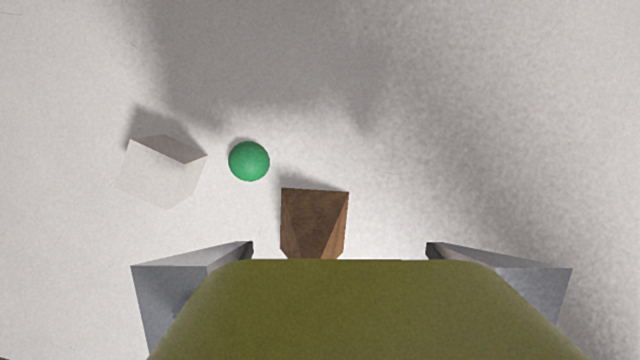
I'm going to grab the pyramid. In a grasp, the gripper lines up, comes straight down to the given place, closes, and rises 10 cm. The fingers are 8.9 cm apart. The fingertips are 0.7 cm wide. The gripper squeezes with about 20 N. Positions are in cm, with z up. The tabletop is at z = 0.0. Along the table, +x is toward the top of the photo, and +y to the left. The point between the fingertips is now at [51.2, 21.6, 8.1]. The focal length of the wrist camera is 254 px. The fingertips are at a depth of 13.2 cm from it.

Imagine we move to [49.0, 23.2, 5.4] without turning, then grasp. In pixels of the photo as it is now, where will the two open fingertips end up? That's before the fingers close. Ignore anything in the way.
[242, 255] and [380, 256]

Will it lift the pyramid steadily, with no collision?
Yes

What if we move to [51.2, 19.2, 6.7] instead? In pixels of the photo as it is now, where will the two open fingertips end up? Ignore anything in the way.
[302, 233] and [457, 234]

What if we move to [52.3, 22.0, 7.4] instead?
[249, 221] and [415, 222]

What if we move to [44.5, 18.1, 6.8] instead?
[321, 330] and [461, 331]

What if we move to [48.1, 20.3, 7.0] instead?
[283, 283] and [434, 284]

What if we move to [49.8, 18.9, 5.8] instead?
[309, 248] and [452, 248]

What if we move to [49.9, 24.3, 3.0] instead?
[236, 226] and [358, 227]

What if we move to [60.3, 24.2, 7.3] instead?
[189, 57] and [384, 58]
